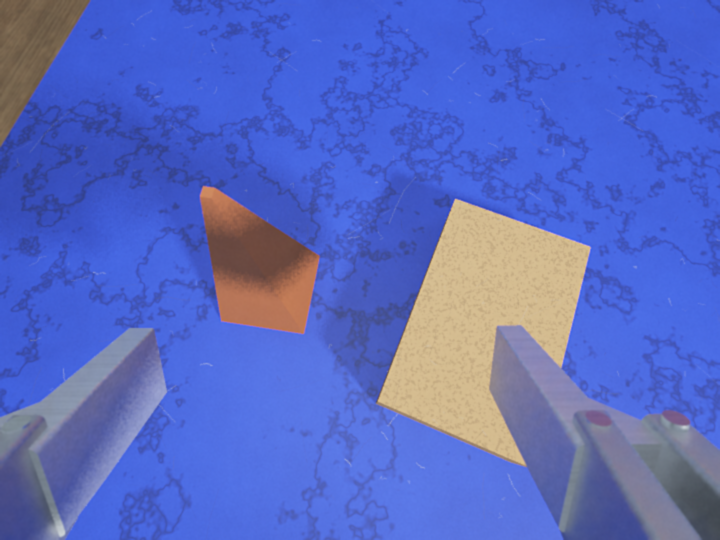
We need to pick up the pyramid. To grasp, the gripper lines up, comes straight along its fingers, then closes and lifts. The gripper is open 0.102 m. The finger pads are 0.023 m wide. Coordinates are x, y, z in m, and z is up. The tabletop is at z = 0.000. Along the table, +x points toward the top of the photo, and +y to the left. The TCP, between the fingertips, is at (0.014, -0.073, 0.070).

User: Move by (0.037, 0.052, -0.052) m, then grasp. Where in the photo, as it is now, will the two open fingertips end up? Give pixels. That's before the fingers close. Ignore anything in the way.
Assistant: (112, 293) and (336, 291)

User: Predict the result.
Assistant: It's held firmly, and lifts cleanly.

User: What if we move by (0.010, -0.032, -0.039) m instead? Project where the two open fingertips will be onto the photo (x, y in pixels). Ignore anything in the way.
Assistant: (288, 348) and (540, 346)

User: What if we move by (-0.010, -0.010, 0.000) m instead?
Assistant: (189, 395) and (529, 393)

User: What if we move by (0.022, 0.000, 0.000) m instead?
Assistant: (173, 293) and (486, 291)

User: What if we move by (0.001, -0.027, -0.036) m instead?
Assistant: (272, 369) and (532, 367)

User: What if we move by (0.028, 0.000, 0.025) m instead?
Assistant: (136, 244) and (508, 241)

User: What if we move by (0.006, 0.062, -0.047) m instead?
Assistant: (66, 361) and (308, 359)

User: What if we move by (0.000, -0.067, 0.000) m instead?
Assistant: (380, 361) and (711, 358)
